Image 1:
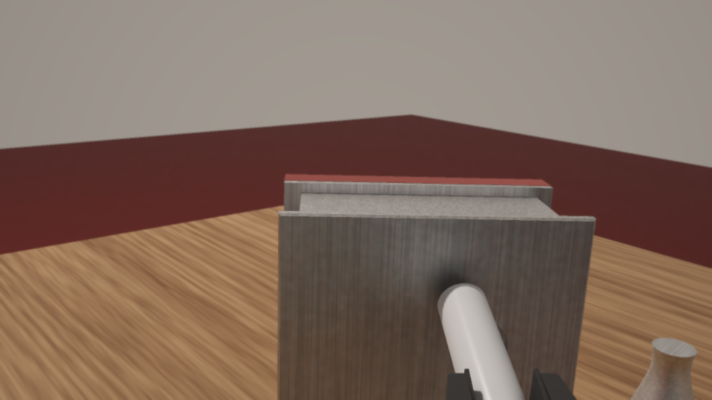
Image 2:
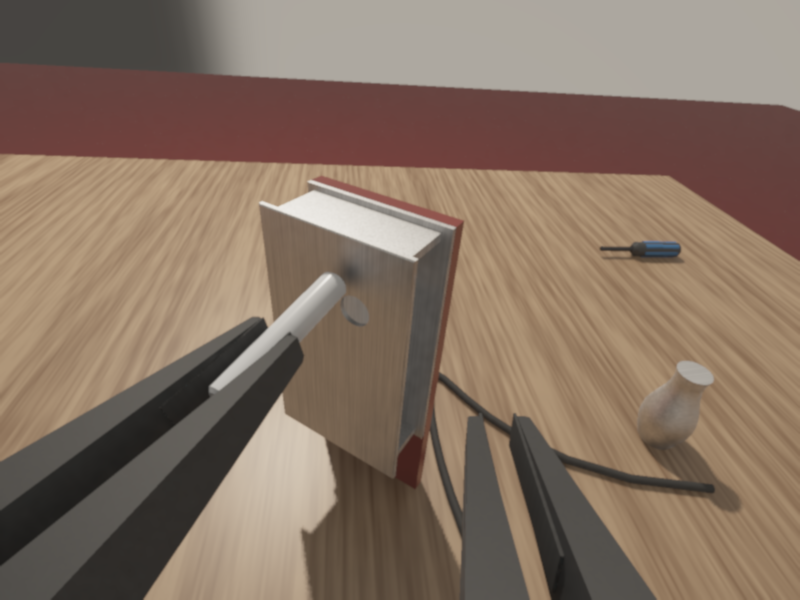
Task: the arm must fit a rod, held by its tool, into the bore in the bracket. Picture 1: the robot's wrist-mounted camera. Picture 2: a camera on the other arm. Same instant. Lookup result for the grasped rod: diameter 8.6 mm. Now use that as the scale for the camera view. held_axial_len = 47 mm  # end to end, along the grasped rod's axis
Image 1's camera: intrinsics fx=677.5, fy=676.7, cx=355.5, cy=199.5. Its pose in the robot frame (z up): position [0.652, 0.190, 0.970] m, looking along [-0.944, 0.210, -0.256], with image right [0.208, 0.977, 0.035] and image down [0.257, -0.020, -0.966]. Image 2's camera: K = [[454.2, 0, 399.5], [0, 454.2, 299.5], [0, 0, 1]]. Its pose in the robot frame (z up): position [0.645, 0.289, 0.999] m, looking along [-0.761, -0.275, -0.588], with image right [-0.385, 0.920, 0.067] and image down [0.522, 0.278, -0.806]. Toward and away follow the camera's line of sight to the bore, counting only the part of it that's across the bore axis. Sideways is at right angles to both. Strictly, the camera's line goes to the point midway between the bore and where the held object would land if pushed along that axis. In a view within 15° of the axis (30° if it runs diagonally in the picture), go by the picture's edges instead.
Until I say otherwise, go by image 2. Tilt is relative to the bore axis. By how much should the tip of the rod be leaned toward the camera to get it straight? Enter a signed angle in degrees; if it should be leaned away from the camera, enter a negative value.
-9°
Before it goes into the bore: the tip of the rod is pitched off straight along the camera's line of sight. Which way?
Toward the lens
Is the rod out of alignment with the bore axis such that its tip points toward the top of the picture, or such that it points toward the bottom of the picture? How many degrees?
8 degrees up
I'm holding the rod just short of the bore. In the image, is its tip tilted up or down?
Up
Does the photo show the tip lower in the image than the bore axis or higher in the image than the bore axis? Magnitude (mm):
10.5 mm higher
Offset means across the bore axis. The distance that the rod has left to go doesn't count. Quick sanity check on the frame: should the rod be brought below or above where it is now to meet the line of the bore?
Below
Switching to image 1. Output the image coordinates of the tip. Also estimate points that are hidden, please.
[460, 300]
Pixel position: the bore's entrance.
[478, 347]
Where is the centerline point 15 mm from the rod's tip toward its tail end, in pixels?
[479, 356]
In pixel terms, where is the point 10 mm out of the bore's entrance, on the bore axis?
[492, 375]
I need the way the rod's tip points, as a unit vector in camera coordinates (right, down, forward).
[-0.06, -0.46, 0.89]
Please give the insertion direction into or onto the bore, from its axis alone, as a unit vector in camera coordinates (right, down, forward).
[-0.06, -0.26, 0.96]
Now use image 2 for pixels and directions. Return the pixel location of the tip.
[336, 281]
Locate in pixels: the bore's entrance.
[354, 311]
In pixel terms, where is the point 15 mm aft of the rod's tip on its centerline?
[304, 314]
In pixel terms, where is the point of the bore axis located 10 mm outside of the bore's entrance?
[334, 327]
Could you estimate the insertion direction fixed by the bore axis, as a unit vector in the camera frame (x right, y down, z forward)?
[0.52, -0.47, 0.71]
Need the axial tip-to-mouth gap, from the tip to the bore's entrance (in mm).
2.8
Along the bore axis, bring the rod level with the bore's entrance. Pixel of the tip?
[341, 277]
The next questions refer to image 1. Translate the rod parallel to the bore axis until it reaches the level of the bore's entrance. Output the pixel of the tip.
[457, 294]
